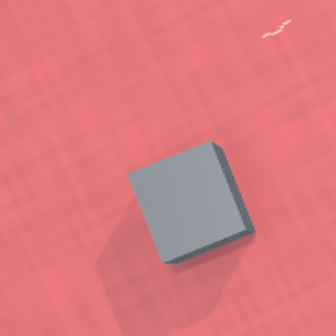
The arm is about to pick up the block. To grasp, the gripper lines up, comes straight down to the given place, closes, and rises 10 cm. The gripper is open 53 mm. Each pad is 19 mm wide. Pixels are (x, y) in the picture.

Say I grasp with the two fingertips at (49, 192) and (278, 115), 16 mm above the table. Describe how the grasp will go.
The fingers miss it, and close on air.
